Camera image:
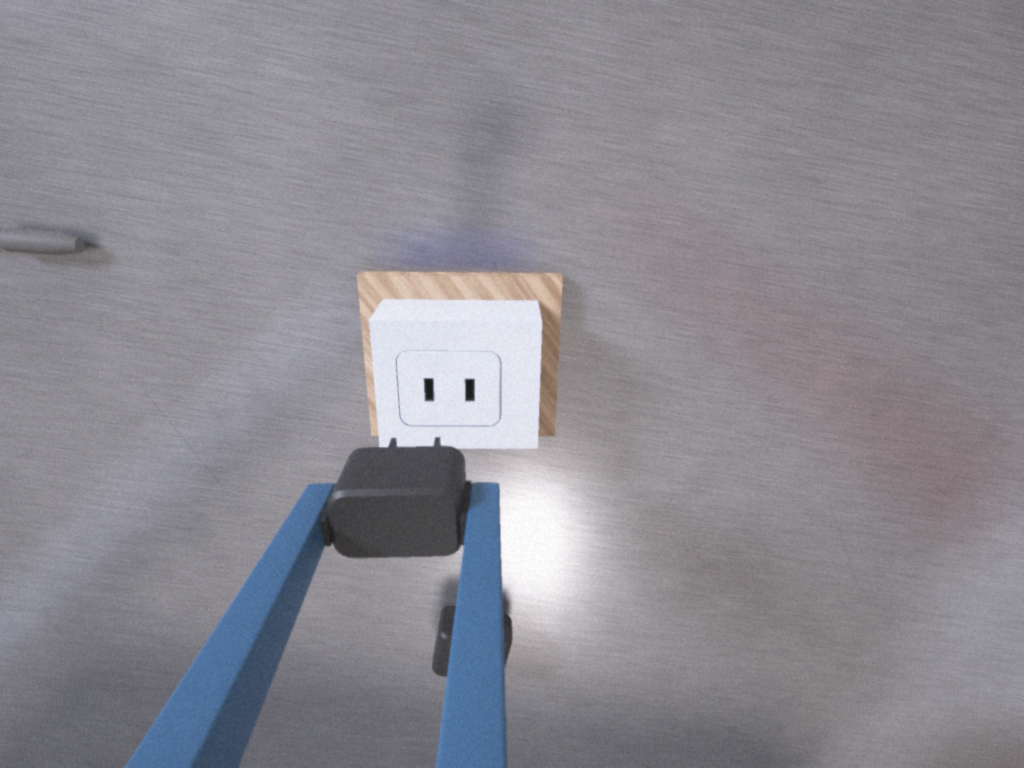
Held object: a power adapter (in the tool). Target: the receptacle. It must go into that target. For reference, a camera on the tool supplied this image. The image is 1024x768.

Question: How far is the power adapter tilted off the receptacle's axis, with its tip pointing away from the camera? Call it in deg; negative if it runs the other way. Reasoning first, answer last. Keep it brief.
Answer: If it were straight, the power adapter would be seen about 30° from end-on
It's seen about 29° from end-on
Its tail end leans 30 - 29 = 1° closer to the camera, so its tip points farther from the camera
So: 1
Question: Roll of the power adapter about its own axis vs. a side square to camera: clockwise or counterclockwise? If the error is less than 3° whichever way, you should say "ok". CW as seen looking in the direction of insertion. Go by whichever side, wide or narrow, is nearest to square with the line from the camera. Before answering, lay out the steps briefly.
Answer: Across its tip, its midline runs from [392, 446] to [441, 445]
Square to the camera, that would run from [392, 440] to [440, 452]
So it's rolled about 17° counterclockwise
So: Counterclockwise
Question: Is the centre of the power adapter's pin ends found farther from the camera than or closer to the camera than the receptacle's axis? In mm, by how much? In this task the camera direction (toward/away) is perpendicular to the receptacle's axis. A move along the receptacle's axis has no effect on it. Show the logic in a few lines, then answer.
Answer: Tip at [416, 446], receptacle at [449, 389]
Gap along the axis ≈ 17.3 mm
Pushed straight in, it lands at [423, 419]
Its miss has a component of 34.5 px farther from the camera
Scale that way ≈ 2.85 px/mm
Offset = 34.5 / 2.85 = 12.1 mm
So: 12.1 mm farther
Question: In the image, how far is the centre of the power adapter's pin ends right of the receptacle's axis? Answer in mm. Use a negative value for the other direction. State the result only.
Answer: -5.8
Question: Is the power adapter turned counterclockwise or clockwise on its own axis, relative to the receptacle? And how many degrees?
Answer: 2° counterclockwise
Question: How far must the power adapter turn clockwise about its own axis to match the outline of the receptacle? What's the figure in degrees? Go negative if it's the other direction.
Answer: 2
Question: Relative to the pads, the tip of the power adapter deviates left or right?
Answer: Left
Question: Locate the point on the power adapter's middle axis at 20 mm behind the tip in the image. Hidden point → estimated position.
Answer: [406, 482]
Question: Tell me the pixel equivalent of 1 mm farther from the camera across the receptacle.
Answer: 2.9
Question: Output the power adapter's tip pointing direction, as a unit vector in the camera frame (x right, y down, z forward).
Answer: [-0.02, -0.38, 0.92]
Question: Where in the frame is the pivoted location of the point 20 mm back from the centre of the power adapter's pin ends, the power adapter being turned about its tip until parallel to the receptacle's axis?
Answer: [406, 483]
